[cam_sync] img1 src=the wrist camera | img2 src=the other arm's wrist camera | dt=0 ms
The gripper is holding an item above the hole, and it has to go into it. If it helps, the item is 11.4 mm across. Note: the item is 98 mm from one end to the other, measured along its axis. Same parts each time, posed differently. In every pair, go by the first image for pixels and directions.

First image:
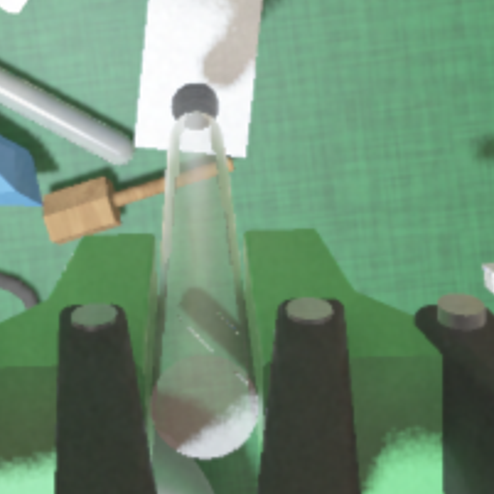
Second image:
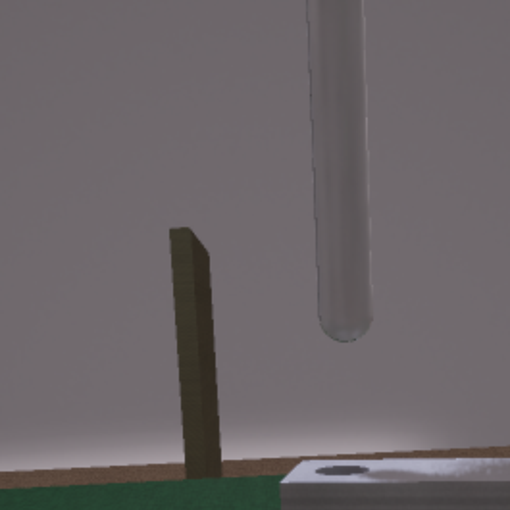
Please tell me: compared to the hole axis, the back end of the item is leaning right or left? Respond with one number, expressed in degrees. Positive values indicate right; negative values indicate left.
0

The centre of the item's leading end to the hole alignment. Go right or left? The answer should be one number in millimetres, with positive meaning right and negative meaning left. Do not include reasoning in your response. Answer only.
-0.1

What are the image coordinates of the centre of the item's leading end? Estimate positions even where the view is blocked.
(196, 132)

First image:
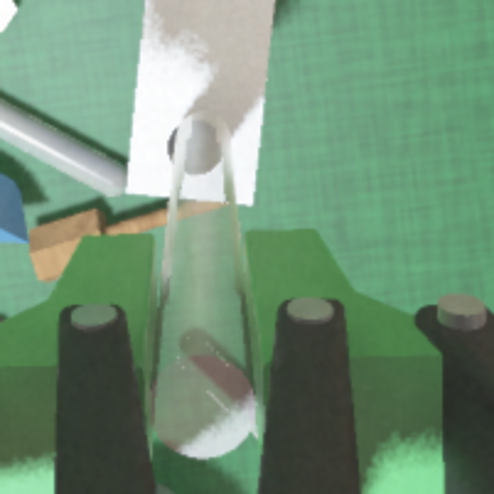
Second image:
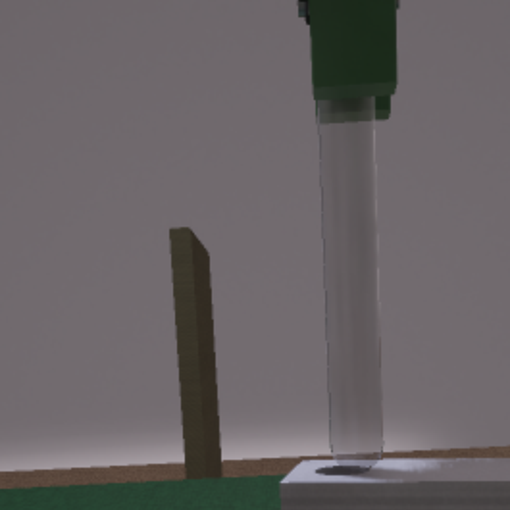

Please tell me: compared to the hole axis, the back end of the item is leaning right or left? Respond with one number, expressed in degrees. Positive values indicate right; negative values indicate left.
-1

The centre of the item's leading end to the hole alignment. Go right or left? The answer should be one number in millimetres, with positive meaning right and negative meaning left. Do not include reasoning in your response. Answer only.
-1.8

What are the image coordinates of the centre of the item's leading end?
(203, 132)

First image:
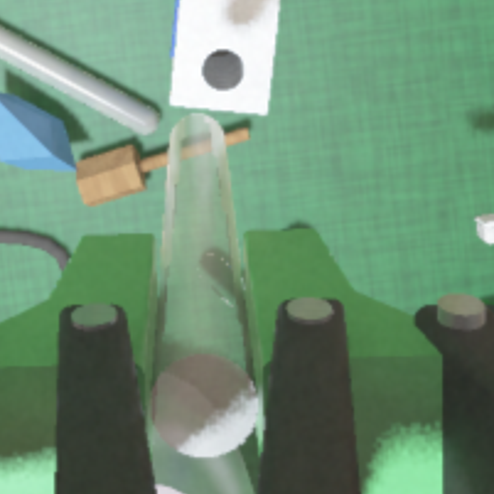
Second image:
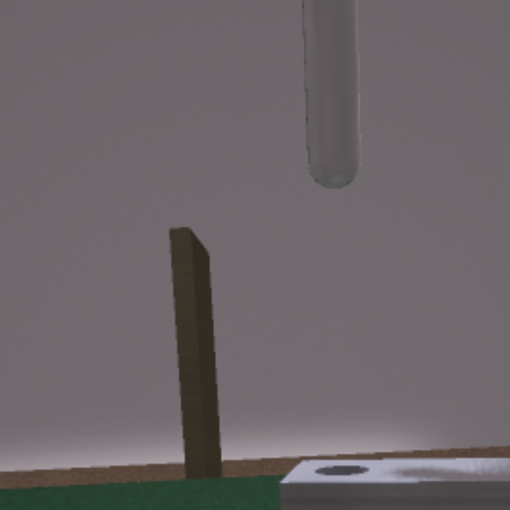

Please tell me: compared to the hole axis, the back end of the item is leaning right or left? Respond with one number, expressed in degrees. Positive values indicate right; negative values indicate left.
0

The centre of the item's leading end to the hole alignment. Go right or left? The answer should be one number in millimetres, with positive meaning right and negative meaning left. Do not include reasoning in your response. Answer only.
7.8

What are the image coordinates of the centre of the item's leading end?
(197, 134)

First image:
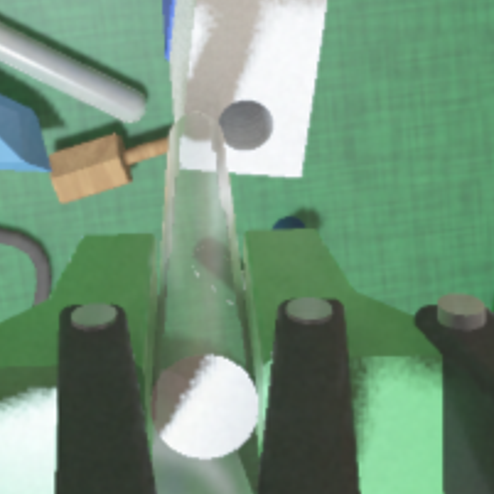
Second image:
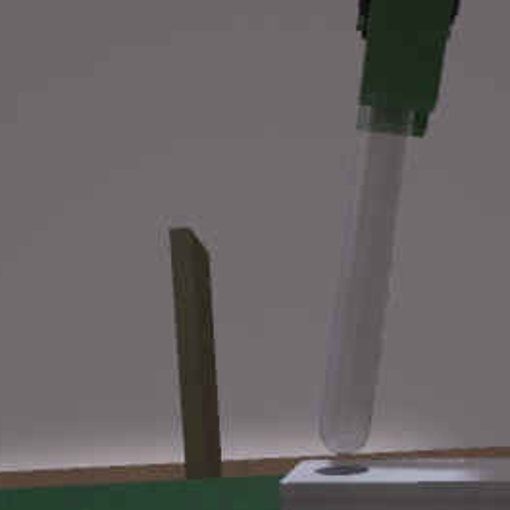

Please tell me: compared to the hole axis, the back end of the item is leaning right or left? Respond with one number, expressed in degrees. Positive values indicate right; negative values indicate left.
-1

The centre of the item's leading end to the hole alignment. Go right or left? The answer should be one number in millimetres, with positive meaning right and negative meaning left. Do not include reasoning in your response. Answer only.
10.7

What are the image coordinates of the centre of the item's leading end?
(196, 132)

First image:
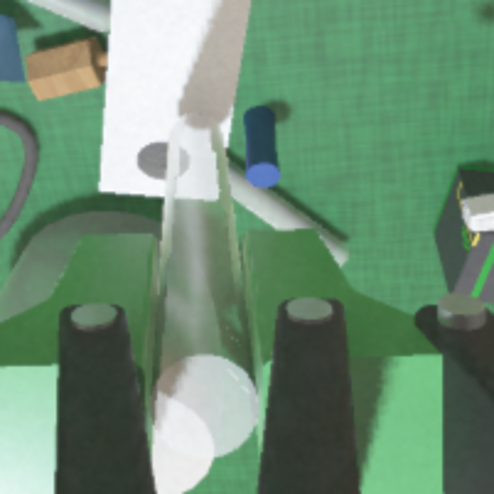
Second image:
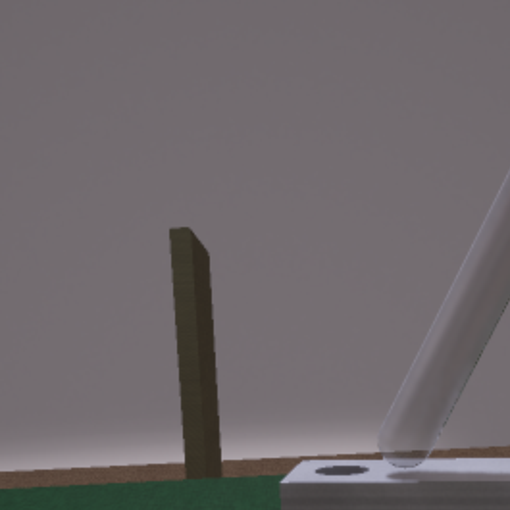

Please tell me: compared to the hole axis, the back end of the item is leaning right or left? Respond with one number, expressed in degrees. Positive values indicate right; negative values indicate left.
0

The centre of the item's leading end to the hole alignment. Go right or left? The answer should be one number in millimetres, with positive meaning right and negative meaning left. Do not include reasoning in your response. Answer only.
-6.9

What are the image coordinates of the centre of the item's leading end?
(196, 132)

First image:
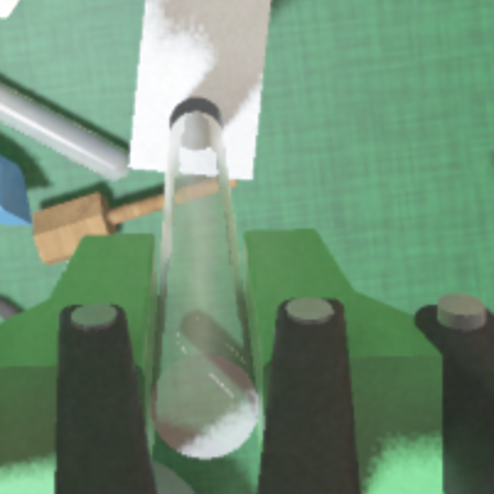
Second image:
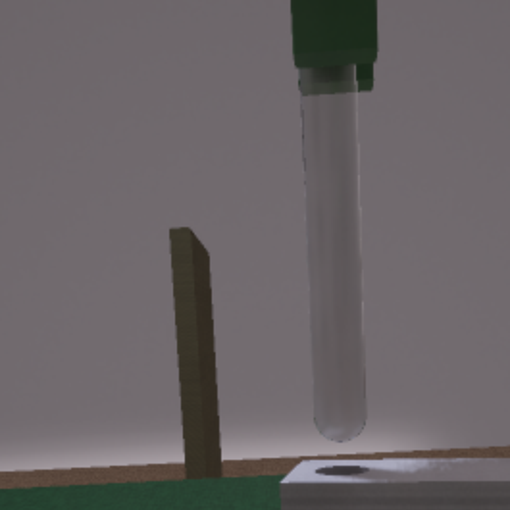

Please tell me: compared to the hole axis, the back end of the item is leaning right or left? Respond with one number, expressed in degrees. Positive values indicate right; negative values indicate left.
0

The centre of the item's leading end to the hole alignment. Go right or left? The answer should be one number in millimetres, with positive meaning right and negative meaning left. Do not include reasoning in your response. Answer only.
0.0

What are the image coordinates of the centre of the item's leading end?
(196, 132)
